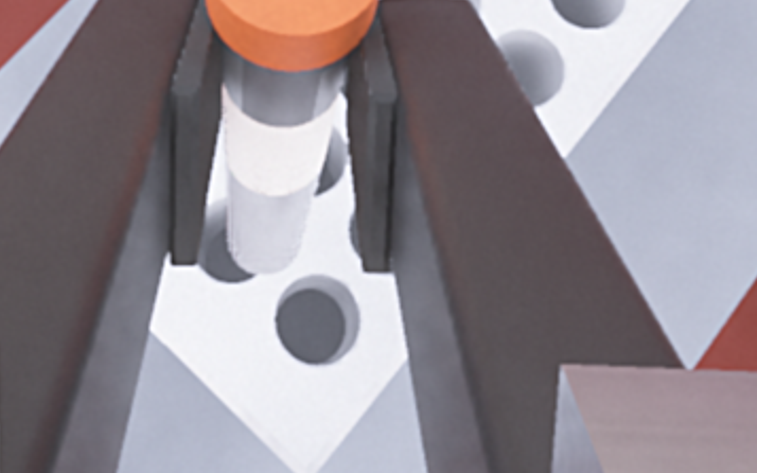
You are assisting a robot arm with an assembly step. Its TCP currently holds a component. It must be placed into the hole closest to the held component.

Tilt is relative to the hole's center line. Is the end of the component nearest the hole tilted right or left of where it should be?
left
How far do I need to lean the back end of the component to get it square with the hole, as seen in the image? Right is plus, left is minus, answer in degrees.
-2°
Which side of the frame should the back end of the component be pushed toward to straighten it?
Left
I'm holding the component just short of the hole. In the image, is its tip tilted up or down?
Down
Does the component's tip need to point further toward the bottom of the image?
No
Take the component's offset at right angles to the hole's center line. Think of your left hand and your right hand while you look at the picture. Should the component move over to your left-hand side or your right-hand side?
It should move over to the left-hand side.
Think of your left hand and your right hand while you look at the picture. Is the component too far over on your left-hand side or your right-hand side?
It's too far over on the right-hand side.
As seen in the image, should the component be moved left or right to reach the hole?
Left
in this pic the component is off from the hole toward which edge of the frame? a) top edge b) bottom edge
b
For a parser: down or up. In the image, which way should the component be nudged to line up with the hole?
up
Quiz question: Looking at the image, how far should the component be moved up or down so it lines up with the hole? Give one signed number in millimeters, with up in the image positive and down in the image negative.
+1.7 mm
